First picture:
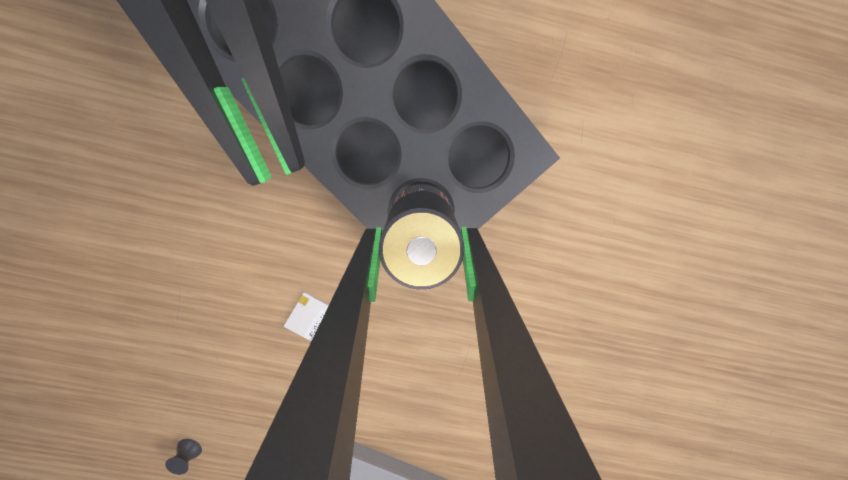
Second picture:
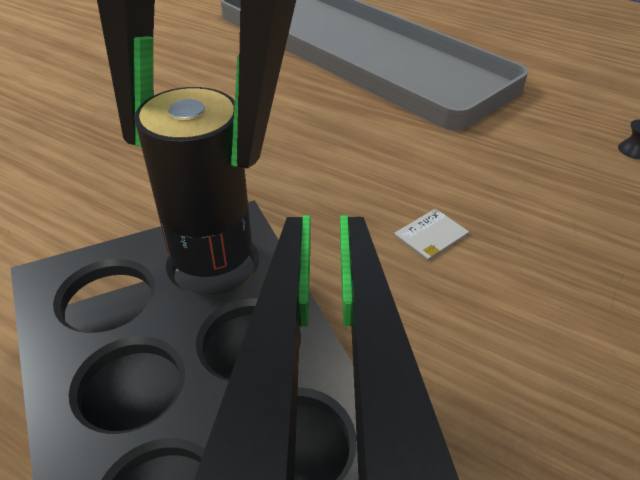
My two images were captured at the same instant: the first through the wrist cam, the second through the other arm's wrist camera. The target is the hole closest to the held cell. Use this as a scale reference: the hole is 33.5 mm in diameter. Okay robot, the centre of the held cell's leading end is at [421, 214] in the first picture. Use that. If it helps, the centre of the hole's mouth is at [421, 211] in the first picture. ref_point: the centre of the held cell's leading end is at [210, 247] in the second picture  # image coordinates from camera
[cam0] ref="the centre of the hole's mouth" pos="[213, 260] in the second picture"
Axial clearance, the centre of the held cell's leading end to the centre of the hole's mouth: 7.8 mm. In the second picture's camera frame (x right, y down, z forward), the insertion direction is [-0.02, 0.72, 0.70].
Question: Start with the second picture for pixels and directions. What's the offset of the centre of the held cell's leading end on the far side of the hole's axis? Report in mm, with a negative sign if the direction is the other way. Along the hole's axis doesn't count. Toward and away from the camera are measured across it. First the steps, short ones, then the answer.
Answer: The second picture: tip at [210, 247], hole at [213, 260]
The first picture: tip at [421, 214], hole at [421, 211]
Let g be the gap along the axis, d the offset away from the second picture's camera, and s the offset to the right in the second picture
s ≈ -0.1 mm
In the second picture it looks 5.5 mm out along the axis: 0.71 g + 0.7 d = 5.5
In the first picture it looks 1.6 mm out along the axis: 0.22 g + 0.83 d + 0.51 s = 1.6
Solving: g = 7.8 mm, d = -0.1 mm
Answer: -0.1
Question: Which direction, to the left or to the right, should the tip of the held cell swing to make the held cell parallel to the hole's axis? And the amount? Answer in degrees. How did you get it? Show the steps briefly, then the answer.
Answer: Tip at [210, 247]
50 mm back along its center line: [192, 140]
If it were straight, that would be at [191, 140]
The difference has a component of 0.1 px to the right
At about 3.05 px/mm, that's 0.1 / 3.05 = 0.0 mm
Its rear end leans asin(0.0 / 50) = 0° that way
Answer: 0°
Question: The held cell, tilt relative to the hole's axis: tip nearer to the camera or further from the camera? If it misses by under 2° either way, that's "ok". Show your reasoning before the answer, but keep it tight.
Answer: If it were straight, the held cell would be seen about 47° from end-on
It's seen about 47° from end-on
Its rear end leans 47 - 47 = 0°
Answer: ok
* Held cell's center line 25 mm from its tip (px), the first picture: [421, 226]
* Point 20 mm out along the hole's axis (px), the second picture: [206, 224]
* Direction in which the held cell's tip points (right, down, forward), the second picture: [-0.02, 0.71, 0.70]
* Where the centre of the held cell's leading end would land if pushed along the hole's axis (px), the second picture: [212, 260]
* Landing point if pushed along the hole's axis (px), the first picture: [421, 211]
